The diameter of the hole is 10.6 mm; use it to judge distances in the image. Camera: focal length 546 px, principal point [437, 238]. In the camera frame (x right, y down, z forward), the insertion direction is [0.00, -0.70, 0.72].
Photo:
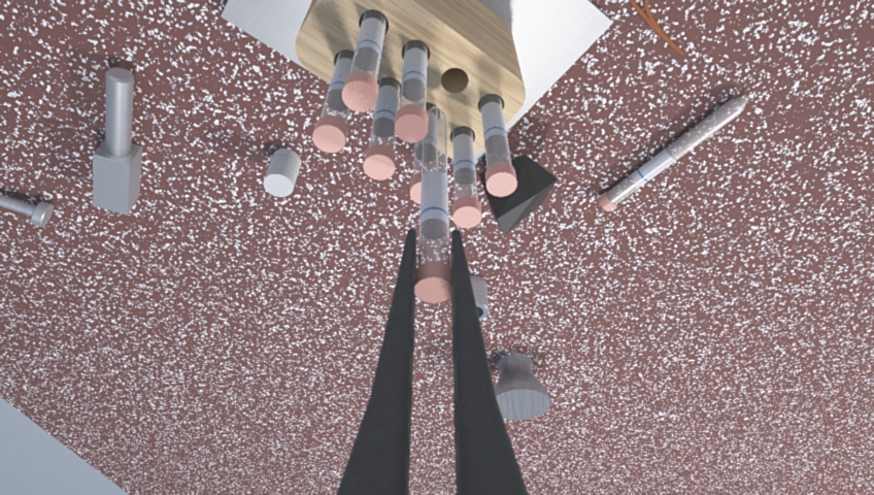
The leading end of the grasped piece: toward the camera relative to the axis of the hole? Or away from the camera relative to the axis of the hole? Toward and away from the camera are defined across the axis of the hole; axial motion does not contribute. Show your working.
Tip at [435, 108], hole at [454, 80]
Gap along the axis ≈ 10.2 mm
Pushed straight in, it lands at [435, 94]
Its miss has a component of 13.4 px away from the camera
Scale that way ≈ 2.38 px/mm
Offset = 13.4 / 2.38 = 5.6 mm
=> away

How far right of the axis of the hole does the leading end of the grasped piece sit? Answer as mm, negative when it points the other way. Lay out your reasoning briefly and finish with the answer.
Tip at [435, 108], hole at [454, 80]
Gap along the axis ≈ 10.2 mm
Pushed straight in, it lands at [435, 94]
Its miss has a component of 19.9 px left
Scale that way ≈ 2.61 px/mm
Offset = 19.9 / 2.61 = 7.6 mm
=> -7.6

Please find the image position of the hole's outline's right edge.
[468, 80]

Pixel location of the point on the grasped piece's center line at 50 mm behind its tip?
[434, 193]

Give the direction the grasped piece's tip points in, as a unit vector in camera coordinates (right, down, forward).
[0.00, -0.70, 0.72]

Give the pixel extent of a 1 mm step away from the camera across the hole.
2.4

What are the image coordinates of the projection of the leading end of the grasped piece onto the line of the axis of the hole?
[455, 94]

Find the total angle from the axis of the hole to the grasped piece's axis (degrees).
0°
